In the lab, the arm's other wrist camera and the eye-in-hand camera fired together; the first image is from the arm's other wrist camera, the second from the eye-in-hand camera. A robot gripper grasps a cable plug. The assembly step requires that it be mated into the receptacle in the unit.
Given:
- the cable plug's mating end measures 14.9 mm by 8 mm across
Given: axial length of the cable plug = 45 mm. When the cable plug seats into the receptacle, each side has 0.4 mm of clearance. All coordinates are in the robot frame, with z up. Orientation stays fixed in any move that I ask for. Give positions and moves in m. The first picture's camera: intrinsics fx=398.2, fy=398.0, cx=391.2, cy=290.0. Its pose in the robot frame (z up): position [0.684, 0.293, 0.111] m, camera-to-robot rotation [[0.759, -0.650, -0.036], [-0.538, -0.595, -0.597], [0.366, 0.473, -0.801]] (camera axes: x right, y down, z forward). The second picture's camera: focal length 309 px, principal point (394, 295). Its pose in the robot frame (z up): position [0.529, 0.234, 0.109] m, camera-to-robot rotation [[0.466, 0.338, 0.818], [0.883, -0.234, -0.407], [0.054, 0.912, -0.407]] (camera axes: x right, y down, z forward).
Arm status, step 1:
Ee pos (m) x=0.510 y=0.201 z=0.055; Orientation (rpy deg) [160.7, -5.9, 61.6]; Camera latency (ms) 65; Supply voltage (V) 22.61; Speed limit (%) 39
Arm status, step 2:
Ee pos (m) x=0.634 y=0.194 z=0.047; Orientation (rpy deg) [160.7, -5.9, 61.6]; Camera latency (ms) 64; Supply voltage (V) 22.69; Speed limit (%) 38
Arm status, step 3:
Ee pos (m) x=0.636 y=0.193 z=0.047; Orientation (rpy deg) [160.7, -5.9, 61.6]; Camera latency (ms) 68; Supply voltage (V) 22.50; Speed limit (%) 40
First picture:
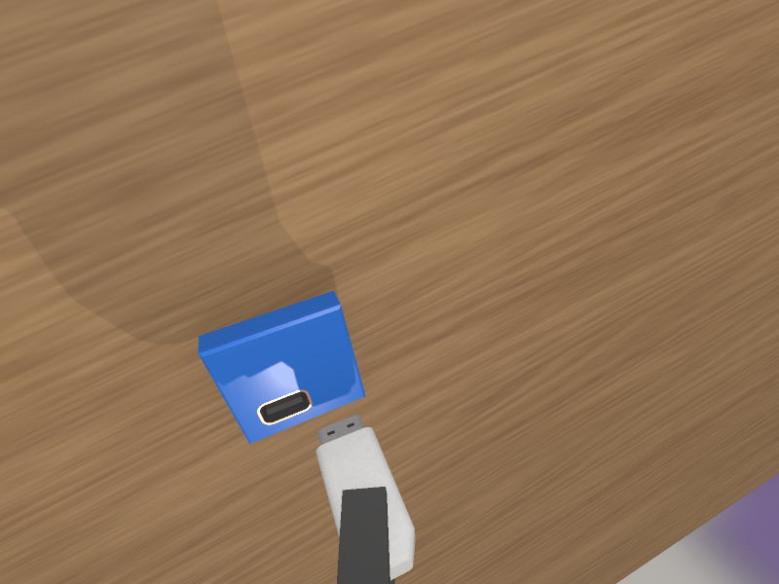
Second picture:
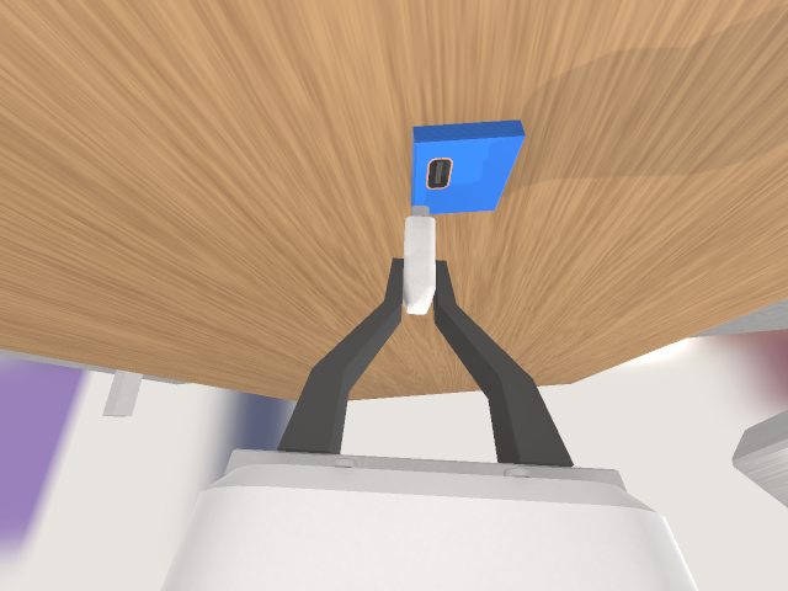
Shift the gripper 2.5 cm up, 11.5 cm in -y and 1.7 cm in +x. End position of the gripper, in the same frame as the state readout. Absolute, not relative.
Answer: x=0.653 y=0.078 z=0.072

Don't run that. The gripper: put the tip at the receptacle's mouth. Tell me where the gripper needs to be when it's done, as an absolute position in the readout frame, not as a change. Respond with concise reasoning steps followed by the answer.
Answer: Now at x=0.636 y=0.193 z=0.047
Move by x=-0.009 y=0.014 z=-0.010
x: 0.636 - 0.009 = 0.627
y: 0.193 + 0.014 = 0.207
z: 0.047 - 0.010 = 0.037
Final answer: x=0.627 y=0.207 z=0.037

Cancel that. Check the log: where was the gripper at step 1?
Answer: x=0.510 y=0.201 z=0.055
